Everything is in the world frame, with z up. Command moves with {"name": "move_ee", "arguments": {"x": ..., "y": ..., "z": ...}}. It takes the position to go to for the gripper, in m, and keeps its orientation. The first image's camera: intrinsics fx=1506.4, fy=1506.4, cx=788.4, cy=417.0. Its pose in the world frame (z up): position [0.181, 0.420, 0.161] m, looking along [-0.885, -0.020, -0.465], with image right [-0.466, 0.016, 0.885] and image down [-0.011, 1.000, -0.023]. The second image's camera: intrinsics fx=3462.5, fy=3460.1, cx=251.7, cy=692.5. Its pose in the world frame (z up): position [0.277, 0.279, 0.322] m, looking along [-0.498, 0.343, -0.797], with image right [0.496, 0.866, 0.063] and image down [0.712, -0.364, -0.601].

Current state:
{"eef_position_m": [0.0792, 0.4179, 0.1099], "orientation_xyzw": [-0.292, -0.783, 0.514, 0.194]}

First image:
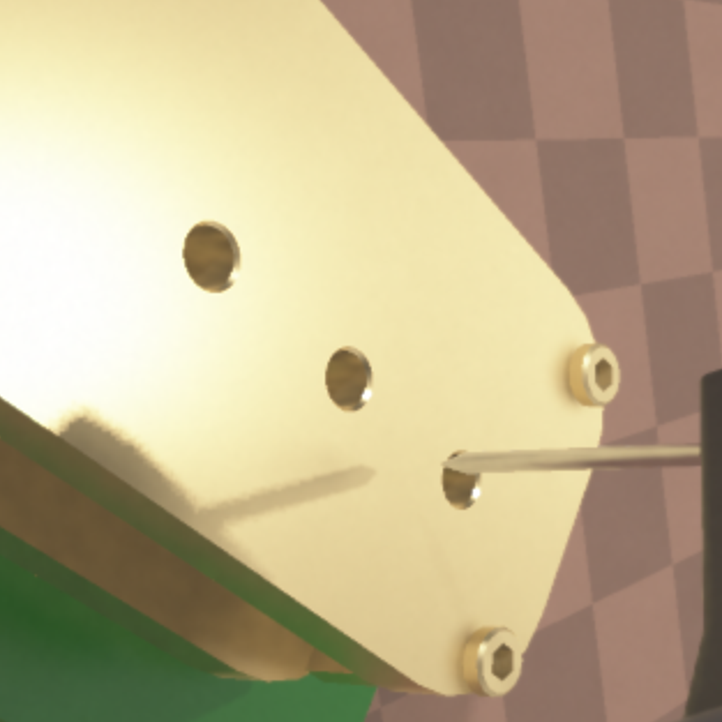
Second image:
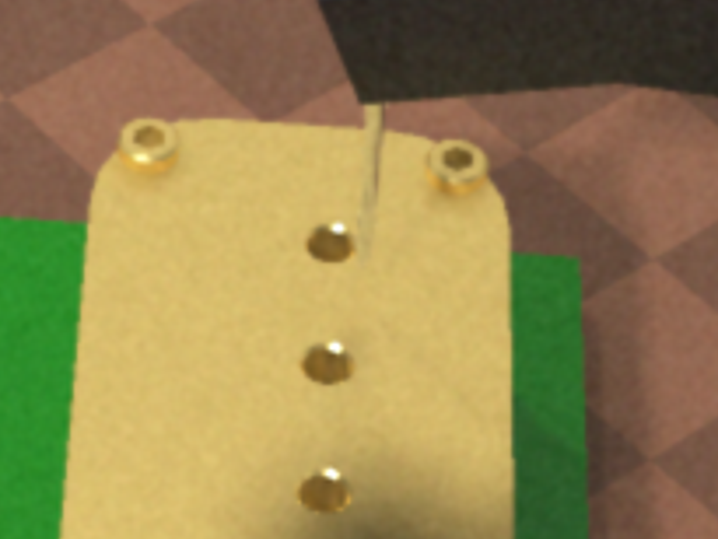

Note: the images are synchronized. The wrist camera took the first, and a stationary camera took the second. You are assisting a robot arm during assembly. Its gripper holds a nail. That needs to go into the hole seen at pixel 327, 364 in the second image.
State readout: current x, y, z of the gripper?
[0.0792, 0.4179, 0.1099]
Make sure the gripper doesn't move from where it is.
{"name": "move_ee", "arguments": {"x": 0.0792, "y": 0.4179, "z": 0.1099}}
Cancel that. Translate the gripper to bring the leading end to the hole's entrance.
{"name": "move_ee", "arguments": {"x": 0.0851, "y": 0.4108, "z": 0.1053}}
